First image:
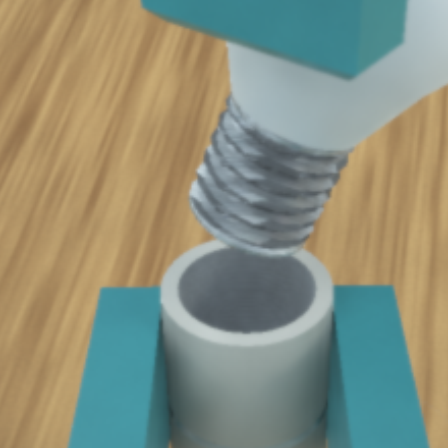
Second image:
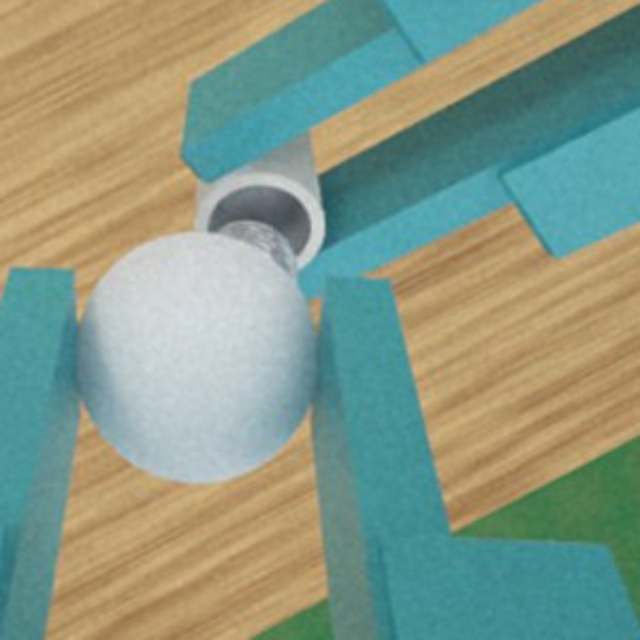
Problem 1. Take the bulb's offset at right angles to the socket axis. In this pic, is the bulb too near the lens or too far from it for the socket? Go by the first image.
Too far
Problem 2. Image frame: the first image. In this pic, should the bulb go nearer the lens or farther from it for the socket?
Nearer
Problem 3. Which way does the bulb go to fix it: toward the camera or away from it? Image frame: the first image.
Toward the camera, 1.8 mm.
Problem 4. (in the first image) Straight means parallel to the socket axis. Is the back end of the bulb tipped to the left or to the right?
right
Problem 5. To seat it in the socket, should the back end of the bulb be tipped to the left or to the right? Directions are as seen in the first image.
left
